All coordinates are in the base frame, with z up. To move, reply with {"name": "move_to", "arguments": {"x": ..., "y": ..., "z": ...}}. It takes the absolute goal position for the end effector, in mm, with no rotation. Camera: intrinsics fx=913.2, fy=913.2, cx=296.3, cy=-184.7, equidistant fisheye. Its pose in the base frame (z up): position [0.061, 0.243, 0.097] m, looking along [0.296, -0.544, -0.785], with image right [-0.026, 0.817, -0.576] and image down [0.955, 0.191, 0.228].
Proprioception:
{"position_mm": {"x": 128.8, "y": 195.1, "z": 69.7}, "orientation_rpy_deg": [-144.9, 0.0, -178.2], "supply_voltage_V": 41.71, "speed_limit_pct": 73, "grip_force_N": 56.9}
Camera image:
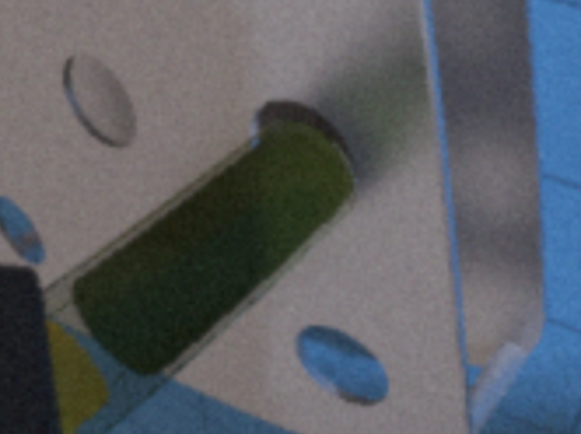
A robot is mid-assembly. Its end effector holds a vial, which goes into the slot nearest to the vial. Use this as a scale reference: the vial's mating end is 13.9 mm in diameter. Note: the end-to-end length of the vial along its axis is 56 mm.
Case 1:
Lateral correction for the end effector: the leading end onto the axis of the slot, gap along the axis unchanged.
{"name": "move_to", "arguments": {"x": 128.9, "y": 192.9, "z": 69.7}}
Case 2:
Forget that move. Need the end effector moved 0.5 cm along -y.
{"name": "move_to", "arguments": {"x": 128.8, "y": 190.1, "z": 69.7}}
